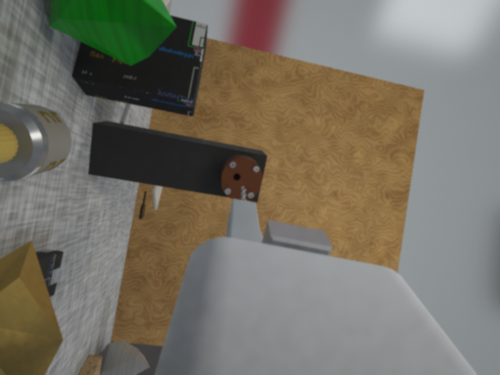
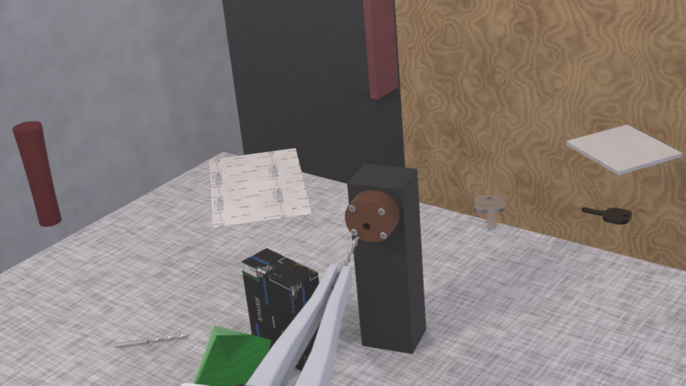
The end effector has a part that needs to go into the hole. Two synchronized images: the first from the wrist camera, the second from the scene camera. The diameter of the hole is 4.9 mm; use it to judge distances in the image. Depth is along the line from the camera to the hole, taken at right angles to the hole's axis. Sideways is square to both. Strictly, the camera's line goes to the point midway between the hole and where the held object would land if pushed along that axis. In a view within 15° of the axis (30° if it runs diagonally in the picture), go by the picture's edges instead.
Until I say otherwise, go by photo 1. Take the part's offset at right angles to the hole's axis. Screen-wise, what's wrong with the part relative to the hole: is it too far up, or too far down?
It's too far down on the screen.
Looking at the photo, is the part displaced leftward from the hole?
No
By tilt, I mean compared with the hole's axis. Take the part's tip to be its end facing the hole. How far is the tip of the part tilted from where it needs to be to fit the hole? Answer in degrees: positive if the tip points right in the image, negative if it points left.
+5°
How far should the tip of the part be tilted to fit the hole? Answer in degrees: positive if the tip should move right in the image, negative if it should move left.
-5°
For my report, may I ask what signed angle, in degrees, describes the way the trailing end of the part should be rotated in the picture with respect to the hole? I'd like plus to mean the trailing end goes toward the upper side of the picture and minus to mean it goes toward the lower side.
+5°
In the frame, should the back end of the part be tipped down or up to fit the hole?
up
